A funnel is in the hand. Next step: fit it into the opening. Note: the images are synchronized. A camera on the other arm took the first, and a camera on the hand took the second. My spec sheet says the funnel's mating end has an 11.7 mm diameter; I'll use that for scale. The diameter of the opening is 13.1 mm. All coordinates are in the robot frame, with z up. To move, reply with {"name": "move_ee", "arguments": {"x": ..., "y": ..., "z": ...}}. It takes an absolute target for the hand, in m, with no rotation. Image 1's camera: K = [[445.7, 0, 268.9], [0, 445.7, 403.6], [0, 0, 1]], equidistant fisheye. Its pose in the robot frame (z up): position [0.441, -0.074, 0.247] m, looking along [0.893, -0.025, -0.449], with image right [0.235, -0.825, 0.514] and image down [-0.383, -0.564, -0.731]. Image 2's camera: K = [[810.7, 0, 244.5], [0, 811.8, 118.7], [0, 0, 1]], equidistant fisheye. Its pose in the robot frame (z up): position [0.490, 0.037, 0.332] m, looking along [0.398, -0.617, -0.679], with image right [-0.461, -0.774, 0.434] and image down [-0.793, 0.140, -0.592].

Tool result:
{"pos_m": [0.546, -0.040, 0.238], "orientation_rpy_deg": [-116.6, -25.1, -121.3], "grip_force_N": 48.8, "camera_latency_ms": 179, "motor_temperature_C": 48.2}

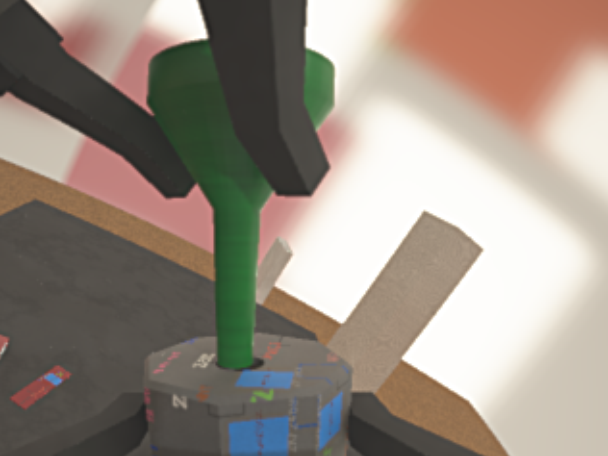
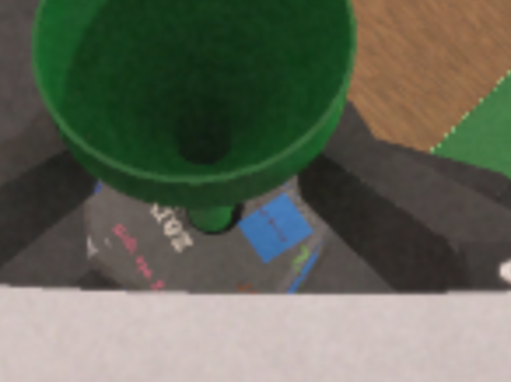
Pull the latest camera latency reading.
179 ms
